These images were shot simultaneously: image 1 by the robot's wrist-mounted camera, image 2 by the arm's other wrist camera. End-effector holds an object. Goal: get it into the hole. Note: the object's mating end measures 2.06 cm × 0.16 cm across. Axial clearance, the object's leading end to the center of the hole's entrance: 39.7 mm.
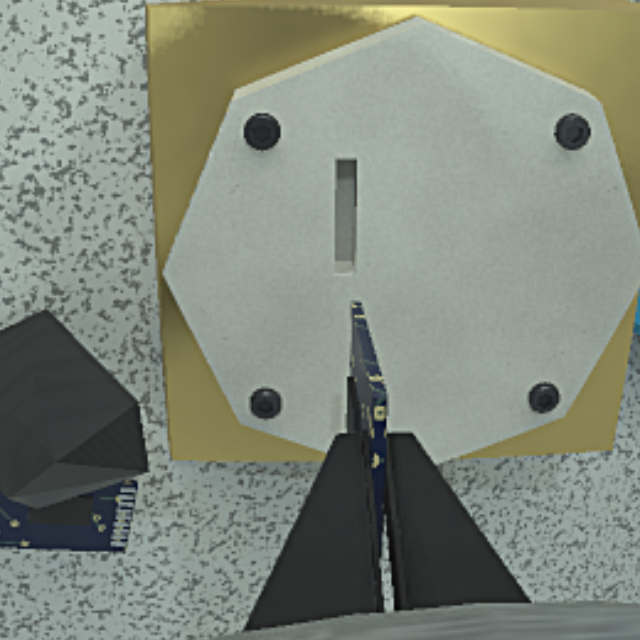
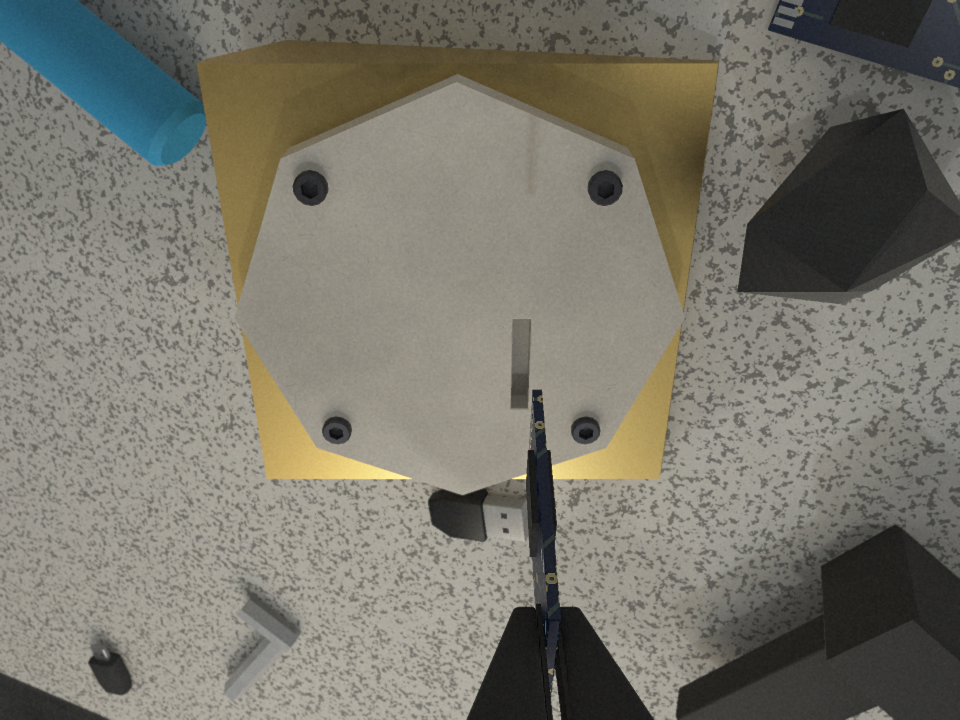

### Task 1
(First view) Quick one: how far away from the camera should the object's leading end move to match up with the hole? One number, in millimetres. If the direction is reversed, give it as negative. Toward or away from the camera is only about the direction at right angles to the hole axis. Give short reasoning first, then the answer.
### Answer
The first view: tip at (354, 366), hole at (345, 217)
The second view: tip at (534, 432), hole at (520, 365)
Let g be the gap along the axis, d the offset away from the first view's camera, and s the offset to the right in the first view
s ≈ -1.5 mm
In the first view it looks 23.0 mm out along the axis: 0.36 g + 0.93 d + 0.01 s = 23.0
In the second view it looks 11.7 mm out along the axis: 0.5 g - 0.87 d + 0.02 s = 11.7
Solving: g = 39.7 mm, d = 9.4 mm
Answer: -9.4
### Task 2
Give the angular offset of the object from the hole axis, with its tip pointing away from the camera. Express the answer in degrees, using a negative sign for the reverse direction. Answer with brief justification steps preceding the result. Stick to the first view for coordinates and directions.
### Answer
If it were straight, the object would be seen about 30° from end-on
It's seen about 19° from end-on
Its back end leans 30 - 19 = 11° closer to the camera, so its tip points farther from the camera
Answer: +11
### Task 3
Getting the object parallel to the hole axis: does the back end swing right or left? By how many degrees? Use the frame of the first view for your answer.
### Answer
2 degrees left
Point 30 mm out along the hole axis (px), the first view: (354, 284)
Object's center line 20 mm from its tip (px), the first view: (364, 412)
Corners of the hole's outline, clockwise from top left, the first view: (335, 159), (357, 159), (354, 272), (334, 273)
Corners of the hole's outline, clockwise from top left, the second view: (512, 319), (531, 319), (528, 408), (510, 408)
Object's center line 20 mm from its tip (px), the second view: (540, 526)
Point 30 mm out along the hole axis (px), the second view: (527, 443)
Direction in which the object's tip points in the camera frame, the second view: [0.00, -0.66, 0.75]
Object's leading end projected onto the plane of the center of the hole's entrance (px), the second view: (523, 327)
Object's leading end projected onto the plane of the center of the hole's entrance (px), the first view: (343, 263)
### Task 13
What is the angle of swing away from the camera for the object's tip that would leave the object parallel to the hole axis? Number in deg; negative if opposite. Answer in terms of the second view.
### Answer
+12
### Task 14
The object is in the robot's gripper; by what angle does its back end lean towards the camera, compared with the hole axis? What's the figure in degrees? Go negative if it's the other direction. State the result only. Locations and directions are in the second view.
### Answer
-12
